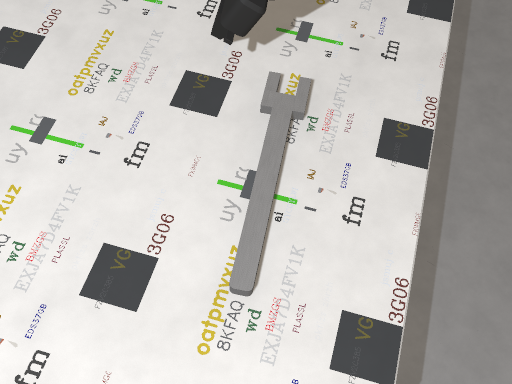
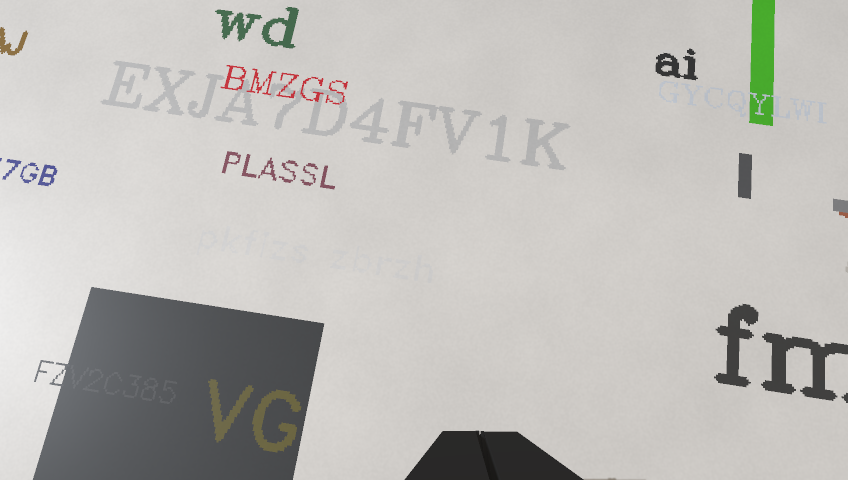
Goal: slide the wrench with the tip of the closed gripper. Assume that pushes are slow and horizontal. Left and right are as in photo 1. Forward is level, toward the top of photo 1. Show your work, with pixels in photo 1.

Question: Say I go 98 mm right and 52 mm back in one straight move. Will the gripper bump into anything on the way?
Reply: Path of the gripper's tip: [216, 33] to [297, 66]
Height above the table: 33 mm to 33 mm
Nothing is in the way.
Answer: No.
